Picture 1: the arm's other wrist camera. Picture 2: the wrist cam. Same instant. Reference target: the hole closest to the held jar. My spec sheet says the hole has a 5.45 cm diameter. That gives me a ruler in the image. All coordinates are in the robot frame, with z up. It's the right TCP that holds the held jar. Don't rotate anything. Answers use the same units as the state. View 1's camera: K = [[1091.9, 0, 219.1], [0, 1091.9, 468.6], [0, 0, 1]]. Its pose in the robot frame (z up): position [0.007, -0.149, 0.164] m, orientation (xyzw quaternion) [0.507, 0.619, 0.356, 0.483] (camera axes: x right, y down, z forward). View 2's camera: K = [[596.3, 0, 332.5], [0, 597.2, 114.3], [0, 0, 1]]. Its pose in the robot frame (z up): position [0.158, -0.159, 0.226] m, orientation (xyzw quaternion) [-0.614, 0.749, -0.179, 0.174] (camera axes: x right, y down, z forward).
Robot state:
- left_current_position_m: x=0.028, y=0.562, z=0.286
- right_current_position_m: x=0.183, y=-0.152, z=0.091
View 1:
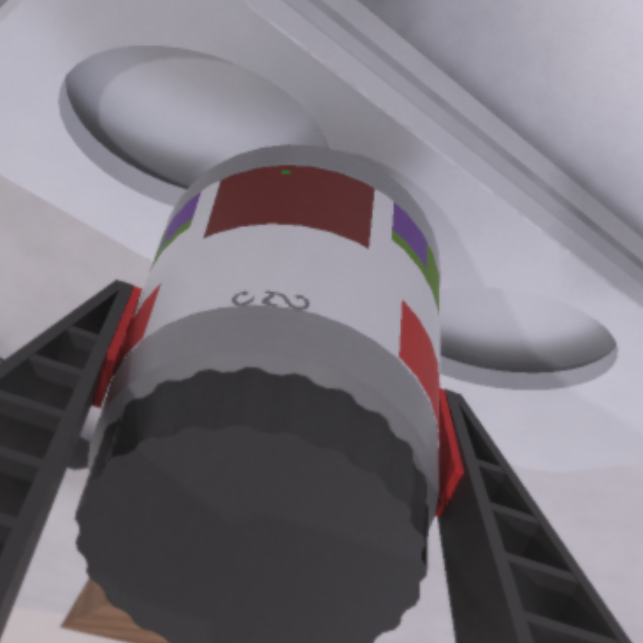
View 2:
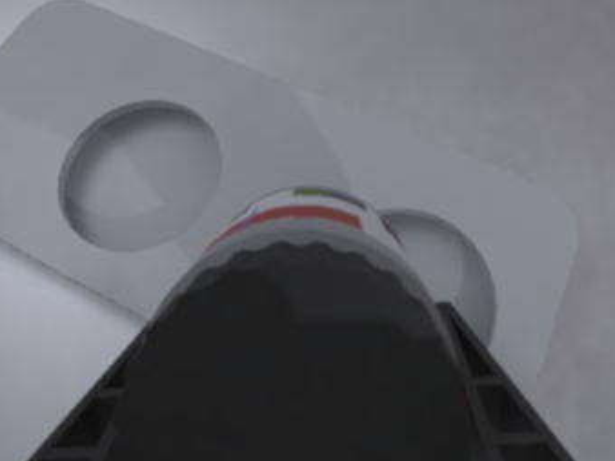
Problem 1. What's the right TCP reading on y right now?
-0.152 m
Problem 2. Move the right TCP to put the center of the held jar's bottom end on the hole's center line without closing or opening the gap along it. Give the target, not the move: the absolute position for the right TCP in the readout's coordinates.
x=0.179, y=-0.178, z=0.091
